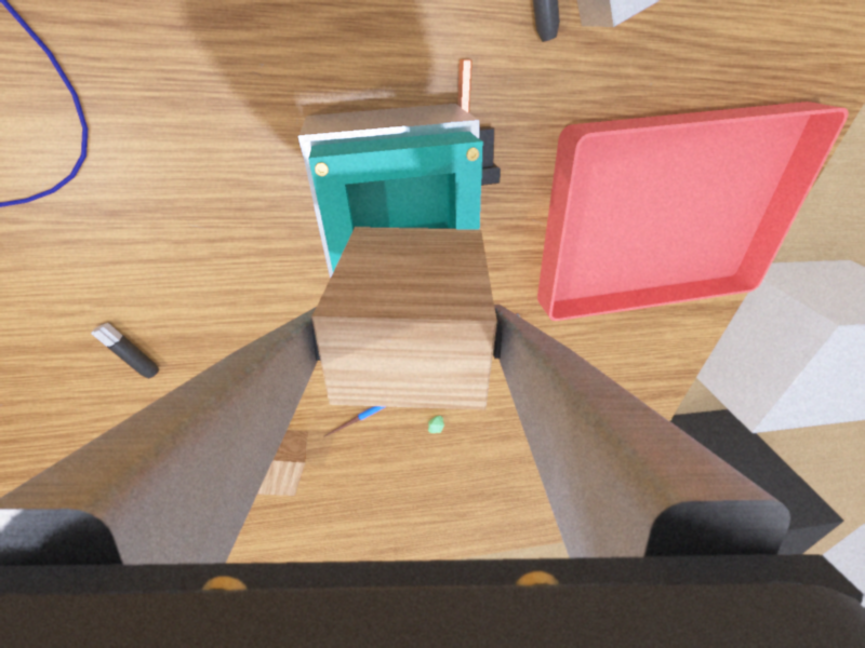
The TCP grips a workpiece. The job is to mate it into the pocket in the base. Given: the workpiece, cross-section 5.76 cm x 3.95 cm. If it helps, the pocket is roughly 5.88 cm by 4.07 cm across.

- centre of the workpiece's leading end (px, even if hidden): (418, 266)
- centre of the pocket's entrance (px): (404, 215)
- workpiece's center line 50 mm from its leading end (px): (410, 326)
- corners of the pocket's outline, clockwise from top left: (344, 184), (455, 172), (456, 242), (356, 254)
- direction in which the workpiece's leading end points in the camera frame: [0.04, -0.58, 0.81]
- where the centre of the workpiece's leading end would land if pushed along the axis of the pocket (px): (406, 230)

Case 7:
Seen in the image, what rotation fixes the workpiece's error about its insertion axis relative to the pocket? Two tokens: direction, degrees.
anticlockwise 3

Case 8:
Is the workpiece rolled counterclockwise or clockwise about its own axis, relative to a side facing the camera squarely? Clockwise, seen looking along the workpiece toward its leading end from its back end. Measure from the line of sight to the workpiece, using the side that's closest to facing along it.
counterclockwise

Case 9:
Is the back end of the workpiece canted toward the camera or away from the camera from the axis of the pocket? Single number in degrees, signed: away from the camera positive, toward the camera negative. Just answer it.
-4

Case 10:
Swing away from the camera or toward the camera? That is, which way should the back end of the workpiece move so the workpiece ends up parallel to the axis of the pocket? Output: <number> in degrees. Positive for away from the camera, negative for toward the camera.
4

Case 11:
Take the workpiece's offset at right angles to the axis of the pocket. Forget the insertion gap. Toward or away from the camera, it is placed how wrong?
Too far away from the camera

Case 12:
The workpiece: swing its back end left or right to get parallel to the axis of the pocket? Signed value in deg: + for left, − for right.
-11

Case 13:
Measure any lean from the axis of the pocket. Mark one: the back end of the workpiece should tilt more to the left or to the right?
right
